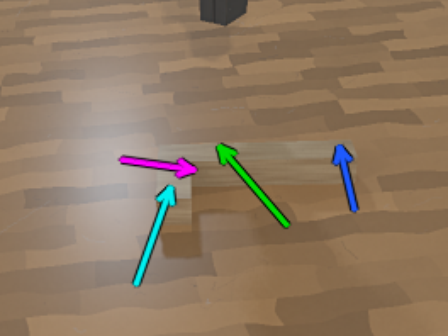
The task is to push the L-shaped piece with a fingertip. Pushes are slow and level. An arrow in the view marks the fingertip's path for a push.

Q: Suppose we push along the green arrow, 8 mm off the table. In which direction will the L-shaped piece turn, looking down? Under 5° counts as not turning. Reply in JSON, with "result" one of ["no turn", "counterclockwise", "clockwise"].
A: {"result": "counterclockwise"}
